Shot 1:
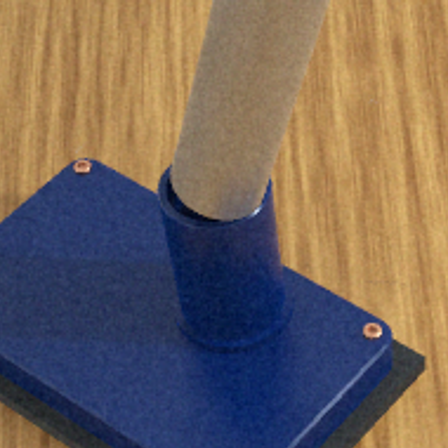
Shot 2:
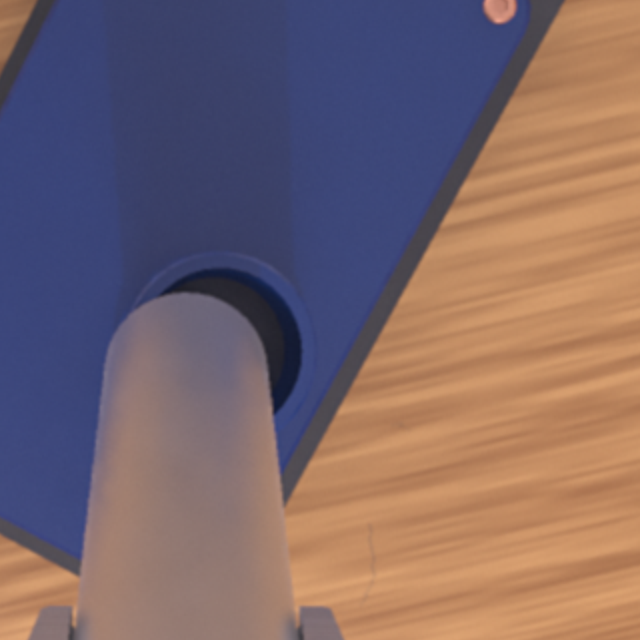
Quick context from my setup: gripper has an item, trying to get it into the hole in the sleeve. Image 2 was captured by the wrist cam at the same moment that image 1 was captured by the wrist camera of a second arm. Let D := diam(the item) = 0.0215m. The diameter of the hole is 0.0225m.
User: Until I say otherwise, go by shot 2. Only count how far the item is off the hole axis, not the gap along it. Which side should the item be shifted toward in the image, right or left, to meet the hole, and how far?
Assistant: Right, 4.7 mm
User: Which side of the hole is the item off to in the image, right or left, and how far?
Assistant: Left, 4.7 mm
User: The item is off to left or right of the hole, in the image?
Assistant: Left
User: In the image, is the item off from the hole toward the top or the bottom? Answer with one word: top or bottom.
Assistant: bottom
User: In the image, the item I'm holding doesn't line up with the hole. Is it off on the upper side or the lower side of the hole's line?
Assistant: lower
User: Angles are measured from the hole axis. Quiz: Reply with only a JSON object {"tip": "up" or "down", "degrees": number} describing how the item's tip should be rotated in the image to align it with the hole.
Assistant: {"tip": "down", "degrees": 19}
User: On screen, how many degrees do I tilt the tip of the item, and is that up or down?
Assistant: 19°, down
